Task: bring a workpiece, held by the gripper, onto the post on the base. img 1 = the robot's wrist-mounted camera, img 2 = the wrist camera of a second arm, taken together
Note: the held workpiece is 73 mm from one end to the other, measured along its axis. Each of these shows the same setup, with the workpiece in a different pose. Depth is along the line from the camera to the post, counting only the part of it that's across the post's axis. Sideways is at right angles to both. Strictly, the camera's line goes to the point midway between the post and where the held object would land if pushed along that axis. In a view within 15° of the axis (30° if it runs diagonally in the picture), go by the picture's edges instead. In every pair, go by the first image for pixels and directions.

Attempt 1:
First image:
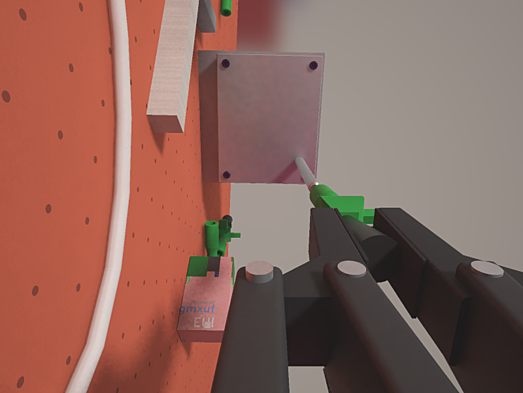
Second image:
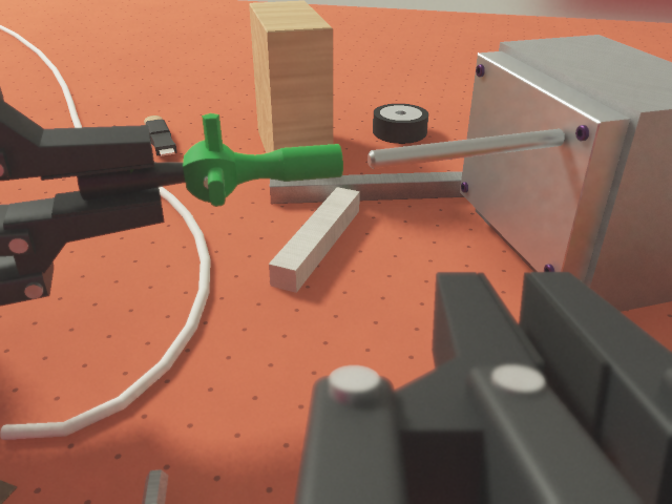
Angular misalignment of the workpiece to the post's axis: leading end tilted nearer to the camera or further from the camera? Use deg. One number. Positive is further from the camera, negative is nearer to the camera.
5

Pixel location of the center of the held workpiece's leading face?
(320, 195)

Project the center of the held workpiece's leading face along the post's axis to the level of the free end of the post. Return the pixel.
(317, 189)

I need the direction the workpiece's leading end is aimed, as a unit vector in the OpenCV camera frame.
[0.00, -0.19, 0.98]

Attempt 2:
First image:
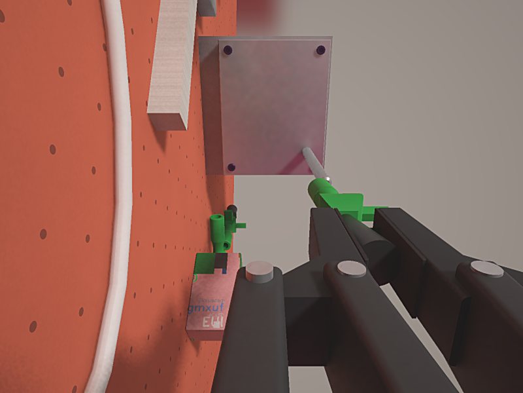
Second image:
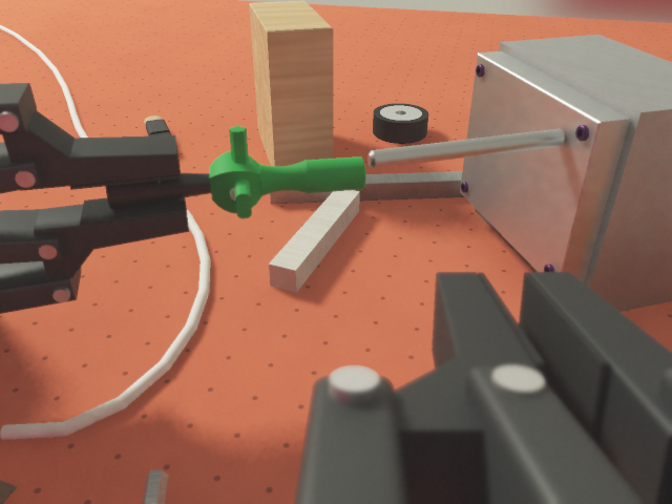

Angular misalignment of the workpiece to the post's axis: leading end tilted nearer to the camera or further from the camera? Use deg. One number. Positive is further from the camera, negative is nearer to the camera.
4

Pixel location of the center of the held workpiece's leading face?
(319, 189)

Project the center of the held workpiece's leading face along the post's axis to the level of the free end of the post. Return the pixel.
(318, 187)

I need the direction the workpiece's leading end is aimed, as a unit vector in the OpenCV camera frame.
[-0.01, -0.24, 0.97]

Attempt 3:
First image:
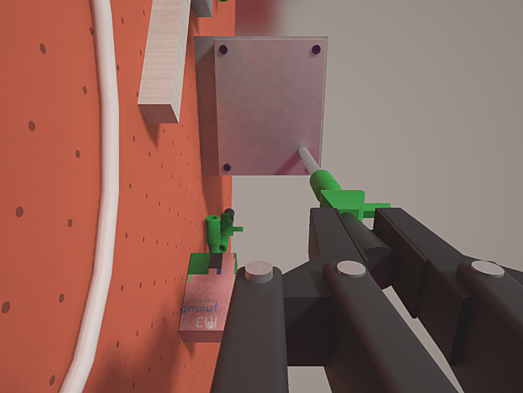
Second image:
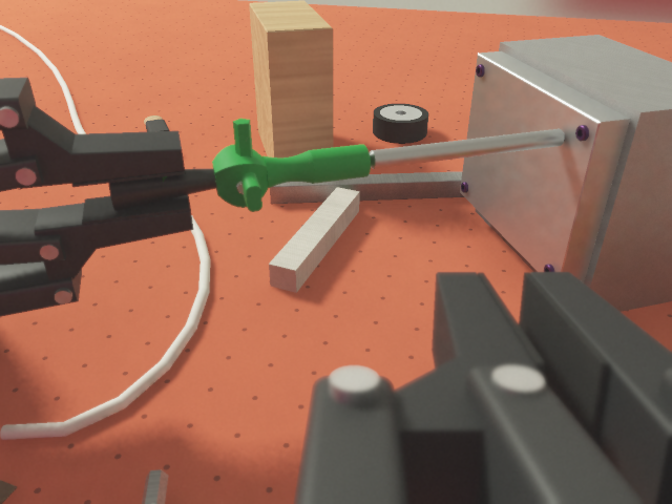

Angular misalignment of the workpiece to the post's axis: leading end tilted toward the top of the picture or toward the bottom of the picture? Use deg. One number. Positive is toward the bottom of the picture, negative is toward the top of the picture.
0

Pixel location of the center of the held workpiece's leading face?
(321, 180)

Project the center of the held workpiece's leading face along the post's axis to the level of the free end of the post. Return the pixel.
(320, 179)

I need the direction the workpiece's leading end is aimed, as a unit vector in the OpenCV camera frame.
[0.00, -0.31, 0.95]

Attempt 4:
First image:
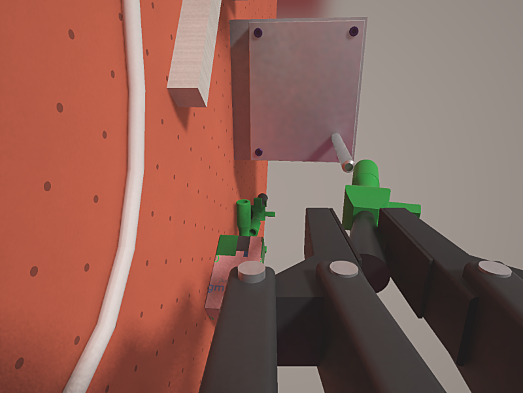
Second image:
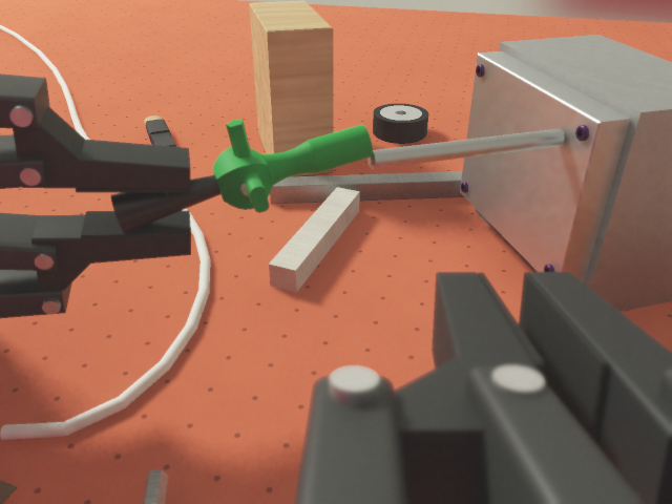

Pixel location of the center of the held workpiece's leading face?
(365, 170)

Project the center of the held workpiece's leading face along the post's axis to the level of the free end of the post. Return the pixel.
(365, 169)

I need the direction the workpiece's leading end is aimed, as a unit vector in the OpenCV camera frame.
[0.28, -0.39, 0.88]

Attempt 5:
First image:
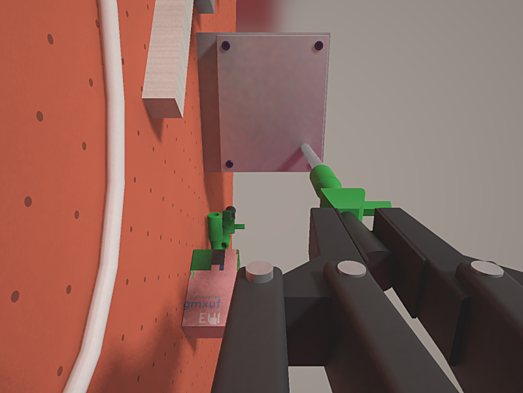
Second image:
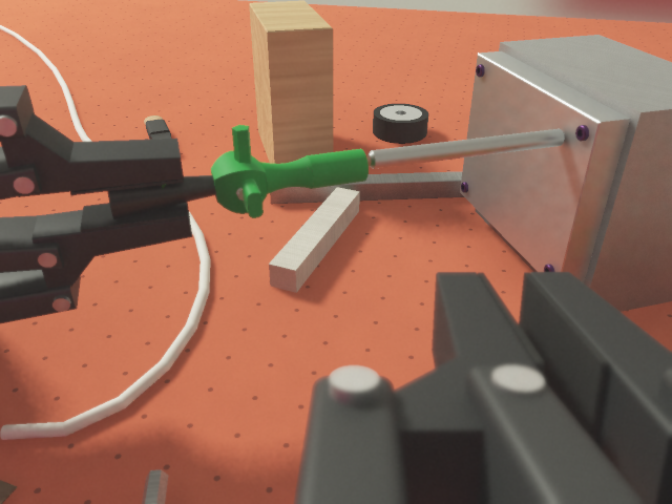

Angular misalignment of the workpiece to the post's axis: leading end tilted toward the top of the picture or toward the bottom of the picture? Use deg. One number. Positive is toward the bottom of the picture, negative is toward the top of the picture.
-2

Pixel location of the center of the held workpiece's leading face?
(320, 175)

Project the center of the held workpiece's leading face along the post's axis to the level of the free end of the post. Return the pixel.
(320, 174)

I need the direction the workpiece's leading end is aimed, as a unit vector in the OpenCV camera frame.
[0.00, -0.35, 0.94]

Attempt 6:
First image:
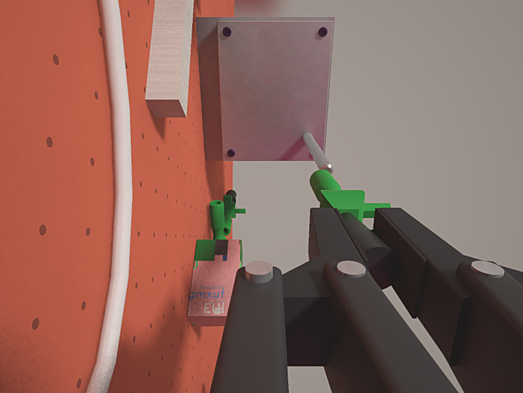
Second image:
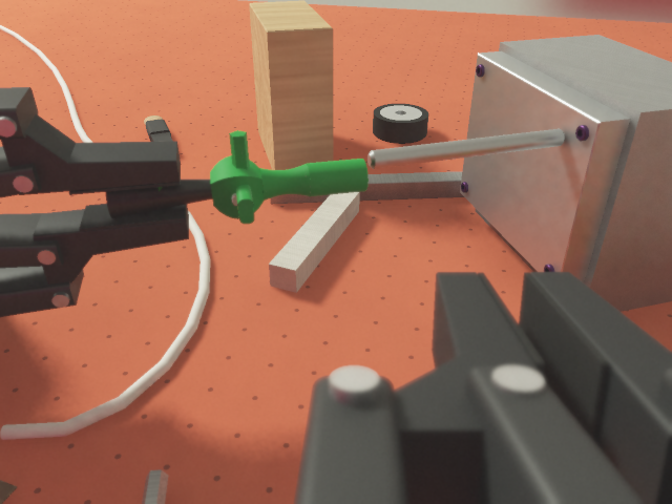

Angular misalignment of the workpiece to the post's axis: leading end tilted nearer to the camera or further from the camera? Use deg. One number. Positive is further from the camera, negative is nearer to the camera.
4

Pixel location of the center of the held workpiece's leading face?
(321, 180)

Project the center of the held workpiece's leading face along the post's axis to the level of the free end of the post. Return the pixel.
(320, 178)

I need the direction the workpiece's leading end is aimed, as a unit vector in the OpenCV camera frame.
[0.00, -0.31, 0.95]
